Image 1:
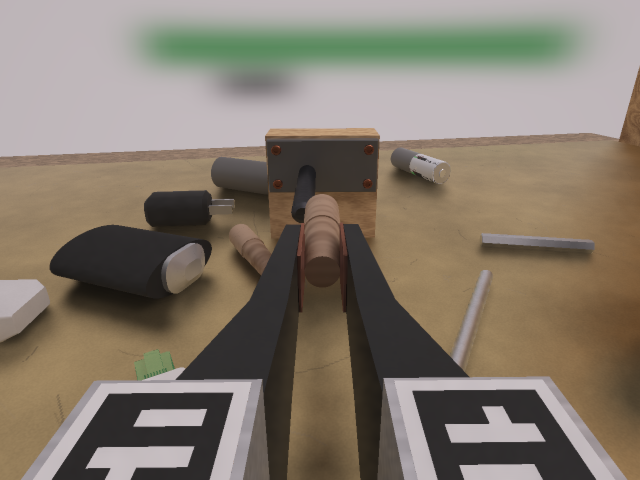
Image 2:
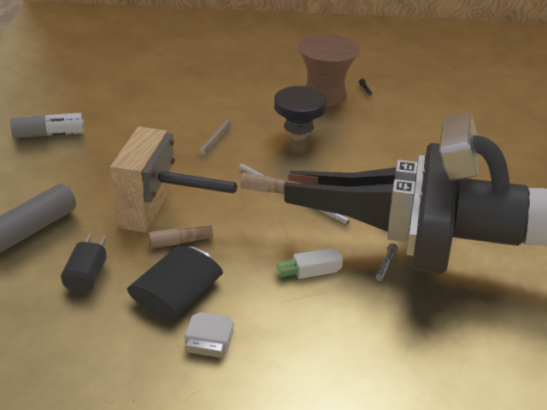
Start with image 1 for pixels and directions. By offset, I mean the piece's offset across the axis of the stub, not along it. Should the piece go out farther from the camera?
Yes

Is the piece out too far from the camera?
No

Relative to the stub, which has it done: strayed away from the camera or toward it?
toward

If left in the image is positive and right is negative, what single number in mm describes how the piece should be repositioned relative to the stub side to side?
+8 mm
